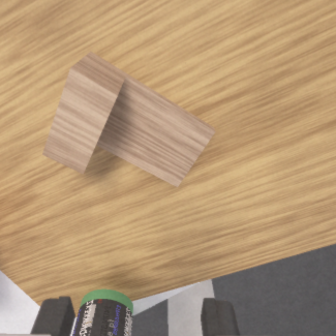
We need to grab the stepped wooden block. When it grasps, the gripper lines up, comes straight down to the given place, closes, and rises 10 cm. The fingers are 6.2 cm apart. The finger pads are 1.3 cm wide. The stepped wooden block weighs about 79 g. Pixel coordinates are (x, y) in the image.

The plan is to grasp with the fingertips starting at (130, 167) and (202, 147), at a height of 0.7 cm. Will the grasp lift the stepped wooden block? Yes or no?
No
